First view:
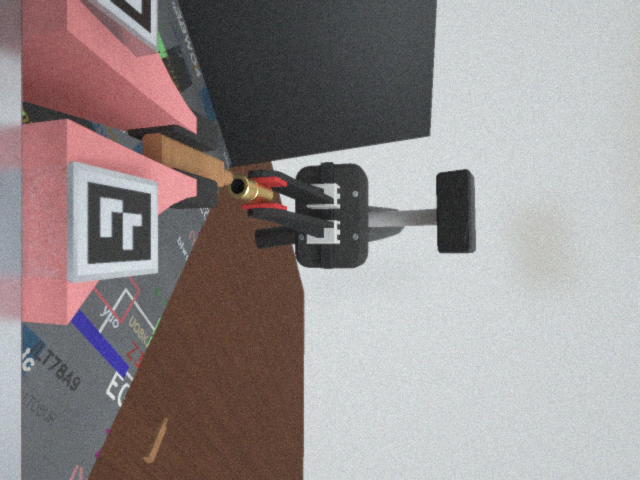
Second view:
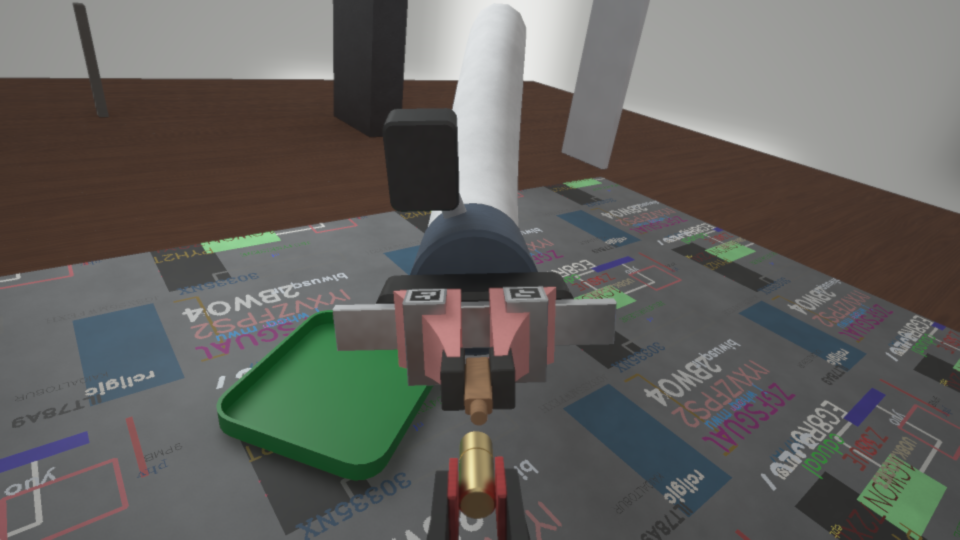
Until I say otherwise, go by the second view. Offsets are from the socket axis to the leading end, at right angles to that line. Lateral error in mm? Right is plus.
1.1 mm
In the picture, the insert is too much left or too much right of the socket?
Too much right
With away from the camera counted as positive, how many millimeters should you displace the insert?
1.7 mm
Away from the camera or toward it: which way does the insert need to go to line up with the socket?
away
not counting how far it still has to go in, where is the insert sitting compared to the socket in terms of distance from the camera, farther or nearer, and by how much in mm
nearer, 1.7 mm
